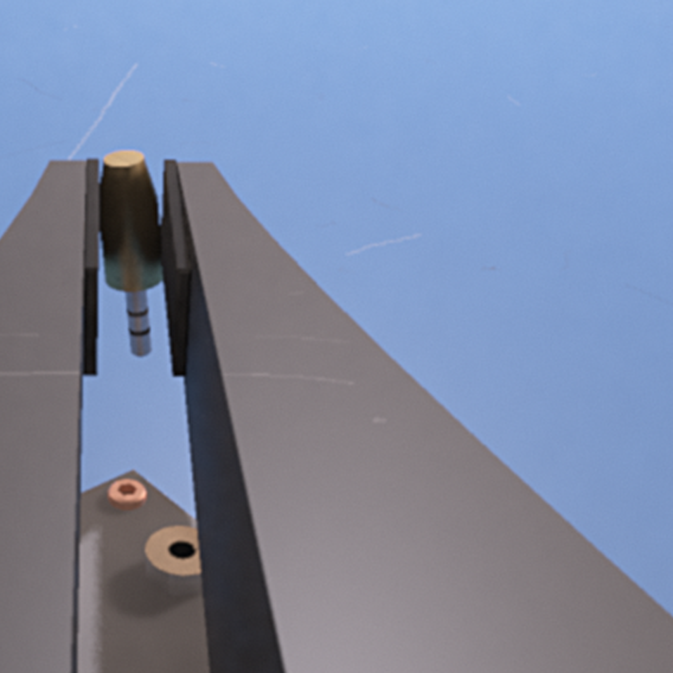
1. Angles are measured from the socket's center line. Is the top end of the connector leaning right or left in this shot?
Left.
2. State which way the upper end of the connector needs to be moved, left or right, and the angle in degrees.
Right, 6 degrees
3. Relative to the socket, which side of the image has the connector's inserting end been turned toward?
Right
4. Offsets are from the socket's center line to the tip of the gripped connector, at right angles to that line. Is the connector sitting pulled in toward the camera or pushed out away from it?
Pushed out away from the camera, 42.2 mm.
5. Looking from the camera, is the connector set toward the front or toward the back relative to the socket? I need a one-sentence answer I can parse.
It is set toward the back.
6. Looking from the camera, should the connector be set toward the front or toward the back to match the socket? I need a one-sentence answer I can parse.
It should be set toward the front.
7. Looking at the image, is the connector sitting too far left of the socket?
Yes
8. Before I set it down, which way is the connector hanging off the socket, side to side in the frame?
Left
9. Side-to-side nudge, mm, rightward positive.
7.1 mm
